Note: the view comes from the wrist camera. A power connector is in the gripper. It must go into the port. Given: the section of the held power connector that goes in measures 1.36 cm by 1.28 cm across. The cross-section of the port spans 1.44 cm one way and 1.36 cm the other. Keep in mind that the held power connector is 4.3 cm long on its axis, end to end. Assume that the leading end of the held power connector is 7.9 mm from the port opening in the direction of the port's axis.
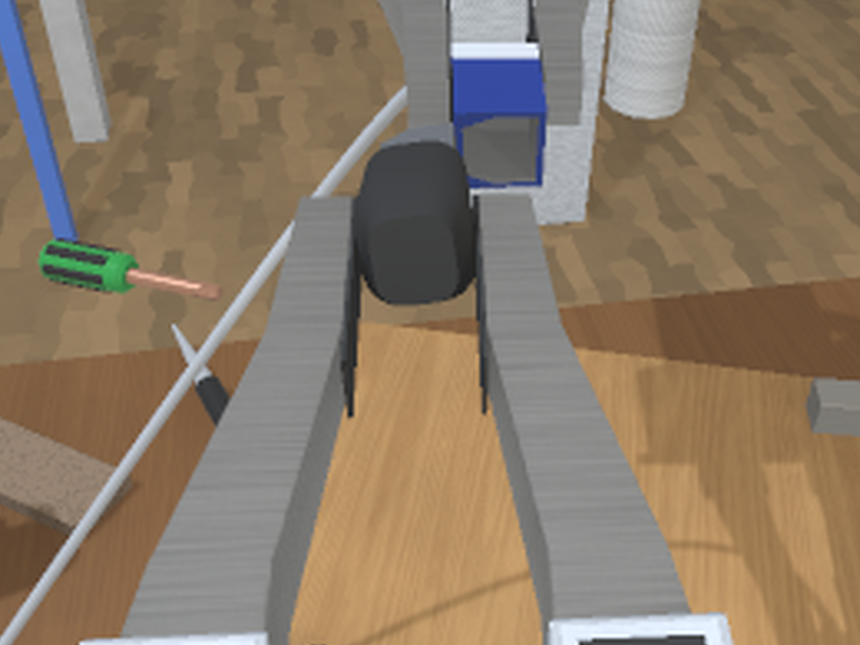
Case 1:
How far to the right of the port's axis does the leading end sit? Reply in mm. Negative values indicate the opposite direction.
-13.8

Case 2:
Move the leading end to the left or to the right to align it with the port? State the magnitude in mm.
13.8 mm right

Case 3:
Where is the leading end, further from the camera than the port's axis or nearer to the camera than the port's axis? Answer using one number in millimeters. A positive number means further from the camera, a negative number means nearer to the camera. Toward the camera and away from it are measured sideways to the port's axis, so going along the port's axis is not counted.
-3.3

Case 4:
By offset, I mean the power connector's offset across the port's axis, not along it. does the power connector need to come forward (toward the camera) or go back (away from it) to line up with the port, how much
back, 3.3 mm

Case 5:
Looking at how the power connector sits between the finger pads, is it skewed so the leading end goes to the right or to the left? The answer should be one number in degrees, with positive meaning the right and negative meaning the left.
+1

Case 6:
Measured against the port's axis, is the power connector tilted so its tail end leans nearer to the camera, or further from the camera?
nearer

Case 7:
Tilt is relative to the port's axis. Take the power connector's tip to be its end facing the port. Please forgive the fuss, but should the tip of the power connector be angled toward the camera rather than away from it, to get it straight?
Yes

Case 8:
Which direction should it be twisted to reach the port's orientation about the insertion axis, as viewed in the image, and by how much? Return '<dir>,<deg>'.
clockwise,7

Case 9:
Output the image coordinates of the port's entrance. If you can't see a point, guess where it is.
(499, 151)

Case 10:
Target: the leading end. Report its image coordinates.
(422, 165)

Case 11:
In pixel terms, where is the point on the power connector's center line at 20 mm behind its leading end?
(418, 204)

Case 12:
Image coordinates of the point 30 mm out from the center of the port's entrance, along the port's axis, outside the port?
(509, 261)

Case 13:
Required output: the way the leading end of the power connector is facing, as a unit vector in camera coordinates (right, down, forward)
[-0.05, -0.42, 0.91]

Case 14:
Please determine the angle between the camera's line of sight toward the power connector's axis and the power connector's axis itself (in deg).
18

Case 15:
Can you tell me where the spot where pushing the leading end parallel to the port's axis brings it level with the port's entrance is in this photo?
(422, 138)

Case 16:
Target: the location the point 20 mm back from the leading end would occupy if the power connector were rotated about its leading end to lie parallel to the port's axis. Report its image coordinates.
(421, 240)
